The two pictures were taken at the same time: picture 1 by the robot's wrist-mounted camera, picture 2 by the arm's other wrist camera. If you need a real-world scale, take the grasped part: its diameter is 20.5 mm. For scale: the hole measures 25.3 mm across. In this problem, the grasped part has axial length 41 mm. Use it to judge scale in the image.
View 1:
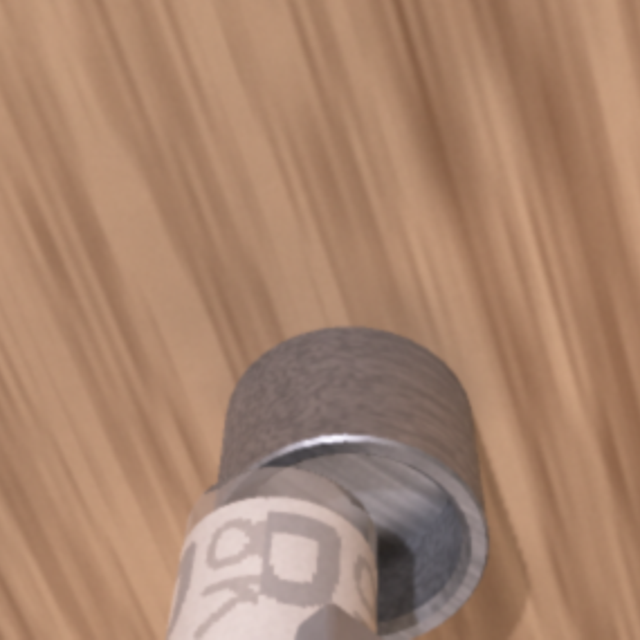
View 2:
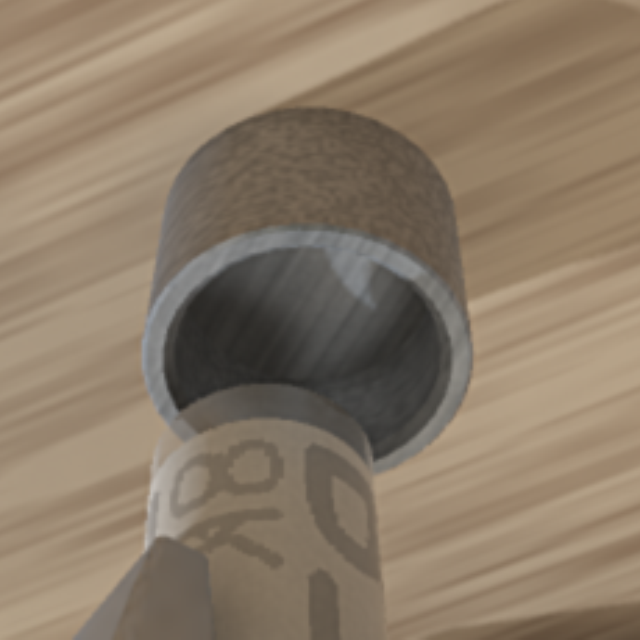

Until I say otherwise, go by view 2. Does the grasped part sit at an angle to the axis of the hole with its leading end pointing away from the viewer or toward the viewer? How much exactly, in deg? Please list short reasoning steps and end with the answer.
If it were straight, the grasped part would be seen about 46° from end-on
It's seen about 47° from end-on
Its tail end leans 47 - 46 = 1° away from the viewer, so its leading end points toward the viewer
Final answer: 1° toward
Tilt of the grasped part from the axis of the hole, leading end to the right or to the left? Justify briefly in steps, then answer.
Leading end at (262, 450)
10 mm back along its center line: (262, 542)
If it were straight, that would be at (258, 540)
The difference has a component of 4.3 px to the right
At about 11.36 px/mm, that's 4.3 / 11.36 = 0.4 mm
Its tail end leans asin(0.4 / 10) = 2° that way, so its leading end points to the left
Final answer: Left
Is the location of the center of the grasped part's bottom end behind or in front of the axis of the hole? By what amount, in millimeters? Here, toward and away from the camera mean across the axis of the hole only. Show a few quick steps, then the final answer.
View 2: leading end at (262, 450), hole at (307, 363)
View 1: leading end at (282, 525), hole at (349, 549)
Let g be the gap along the axis, d the offset away from view 2's camera, and s the offset to the right in view 2
s ≈ -3.9 mm
In view 2 it looks 7.7 mm out along the axis: 0.68 g + 0.74 d + 0.01 s = 7.7
In view 1 it looks -7.3 mm across the axis (right is positive): -0.97 d - 0.23 s = -7.3
Solving: g = 2.2 mm, d = 8.5 mm
Final answer: 8.5 mm behind
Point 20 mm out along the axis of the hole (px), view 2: (304, 543)
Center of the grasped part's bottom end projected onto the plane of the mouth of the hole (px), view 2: (263, 432)
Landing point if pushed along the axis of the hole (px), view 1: (283, 509)
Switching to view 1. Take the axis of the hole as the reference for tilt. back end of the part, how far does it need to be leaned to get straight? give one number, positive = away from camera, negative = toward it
-2°
